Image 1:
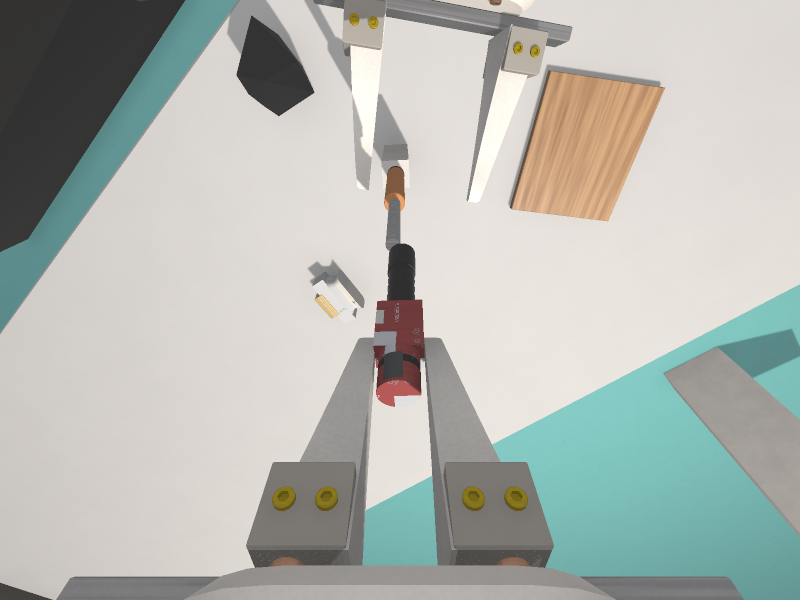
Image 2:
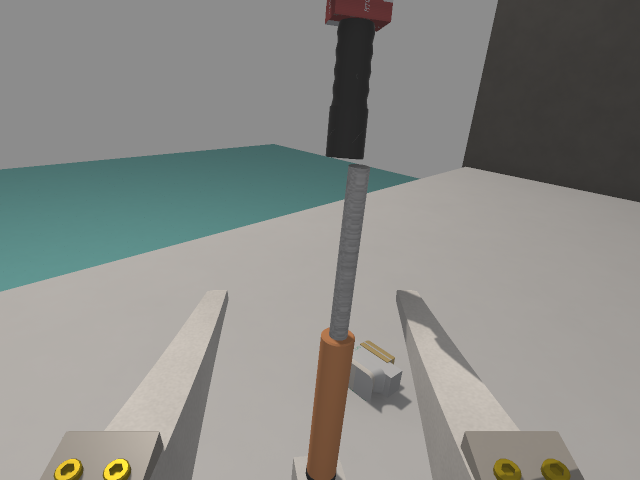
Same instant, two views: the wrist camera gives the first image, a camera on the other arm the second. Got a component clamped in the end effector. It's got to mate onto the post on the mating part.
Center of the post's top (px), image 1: [392, 245]
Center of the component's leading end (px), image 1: [402, 254]
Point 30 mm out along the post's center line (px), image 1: [391, 275]
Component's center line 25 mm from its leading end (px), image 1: [401, 287]
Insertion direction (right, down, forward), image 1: [0.00, -0.52, 0.85]
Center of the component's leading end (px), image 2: [344, 158]
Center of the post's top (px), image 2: [359, 166]
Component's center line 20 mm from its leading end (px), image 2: [350, 93]
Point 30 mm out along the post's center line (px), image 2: [372, 64]
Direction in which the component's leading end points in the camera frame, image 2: [-0.08, 0.97, 0.23]
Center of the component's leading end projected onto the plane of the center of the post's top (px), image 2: [343, 163]
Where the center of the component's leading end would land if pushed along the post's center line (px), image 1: [402, 252]
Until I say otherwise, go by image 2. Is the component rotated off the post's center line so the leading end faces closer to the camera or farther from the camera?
Closer
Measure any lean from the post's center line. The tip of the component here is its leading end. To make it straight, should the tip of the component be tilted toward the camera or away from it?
The tip should be tilted 9° away from the camera.
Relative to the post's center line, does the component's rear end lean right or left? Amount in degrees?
1° left
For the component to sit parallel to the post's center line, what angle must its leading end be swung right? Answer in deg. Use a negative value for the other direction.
-1
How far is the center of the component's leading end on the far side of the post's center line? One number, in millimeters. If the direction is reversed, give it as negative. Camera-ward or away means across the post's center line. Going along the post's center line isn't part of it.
2.7
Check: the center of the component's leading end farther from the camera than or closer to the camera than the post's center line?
Farther
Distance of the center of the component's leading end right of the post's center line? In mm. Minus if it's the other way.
-5.1
